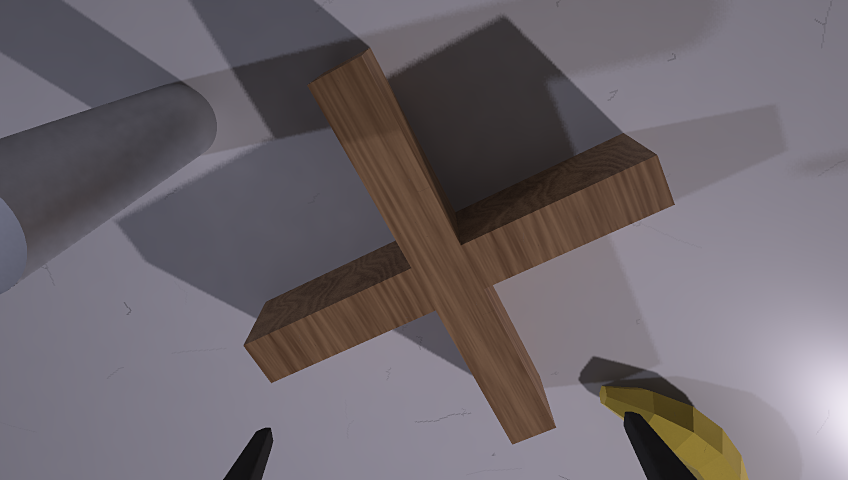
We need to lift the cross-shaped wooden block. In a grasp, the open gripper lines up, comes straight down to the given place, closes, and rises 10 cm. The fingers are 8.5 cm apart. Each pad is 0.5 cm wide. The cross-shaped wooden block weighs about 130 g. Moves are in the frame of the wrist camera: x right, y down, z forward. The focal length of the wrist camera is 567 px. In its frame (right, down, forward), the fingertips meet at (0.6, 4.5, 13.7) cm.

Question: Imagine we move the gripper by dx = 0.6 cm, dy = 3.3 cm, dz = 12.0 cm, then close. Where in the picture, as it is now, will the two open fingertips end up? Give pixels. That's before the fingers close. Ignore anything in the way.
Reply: (356, 416) and (544, 408)

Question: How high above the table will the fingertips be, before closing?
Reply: 1.7 cm

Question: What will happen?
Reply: A finger catches its edge, and pushes it aside.
